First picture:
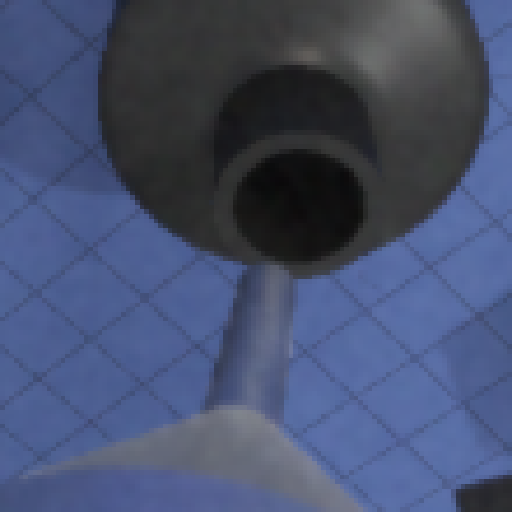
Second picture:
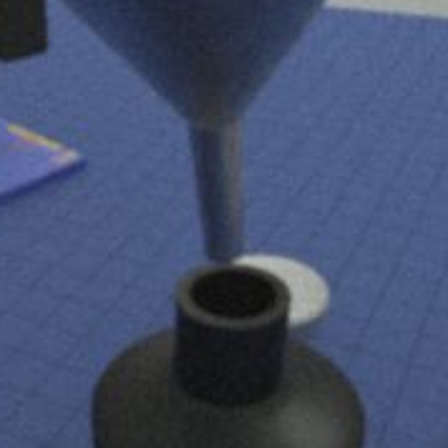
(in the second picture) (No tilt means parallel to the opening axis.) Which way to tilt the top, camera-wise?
Away from the camera.

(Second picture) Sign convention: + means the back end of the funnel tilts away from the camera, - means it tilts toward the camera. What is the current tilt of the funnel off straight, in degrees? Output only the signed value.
-5

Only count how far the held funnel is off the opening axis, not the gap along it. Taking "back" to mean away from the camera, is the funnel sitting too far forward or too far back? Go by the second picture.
too far forward

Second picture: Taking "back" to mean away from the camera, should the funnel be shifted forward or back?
back

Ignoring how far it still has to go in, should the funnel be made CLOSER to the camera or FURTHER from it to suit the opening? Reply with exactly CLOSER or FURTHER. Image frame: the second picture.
FURTHER

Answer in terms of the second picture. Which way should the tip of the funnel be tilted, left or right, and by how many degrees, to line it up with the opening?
Left, 6 degrees

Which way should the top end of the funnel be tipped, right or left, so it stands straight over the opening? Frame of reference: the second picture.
It should be tipped right.

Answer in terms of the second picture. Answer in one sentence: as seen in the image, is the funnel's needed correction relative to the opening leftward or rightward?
Its needed correction is rightward.

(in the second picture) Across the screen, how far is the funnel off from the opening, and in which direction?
1.9 mm to the left

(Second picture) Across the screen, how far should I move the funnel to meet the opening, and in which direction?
1.9 mm to the right
